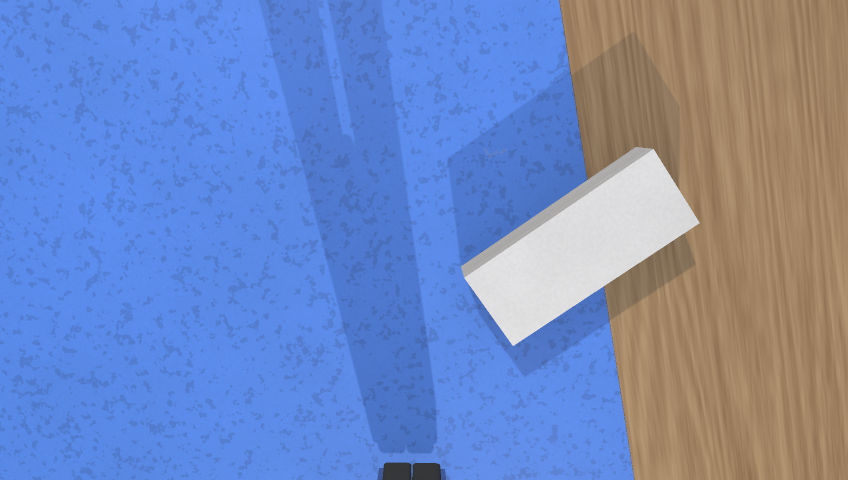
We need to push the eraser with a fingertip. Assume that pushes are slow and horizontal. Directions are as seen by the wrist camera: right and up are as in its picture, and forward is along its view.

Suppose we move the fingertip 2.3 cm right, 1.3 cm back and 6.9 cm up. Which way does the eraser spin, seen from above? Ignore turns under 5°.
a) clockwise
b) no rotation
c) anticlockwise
a

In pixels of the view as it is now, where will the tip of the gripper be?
(507, 212)

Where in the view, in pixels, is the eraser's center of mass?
(574, 245)

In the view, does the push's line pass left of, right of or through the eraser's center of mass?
Left of it

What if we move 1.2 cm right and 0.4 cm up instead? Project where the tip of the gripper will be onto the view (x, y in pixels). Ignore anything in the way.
(458, 463)

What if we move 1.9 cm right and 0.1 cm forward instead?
(482, 477)
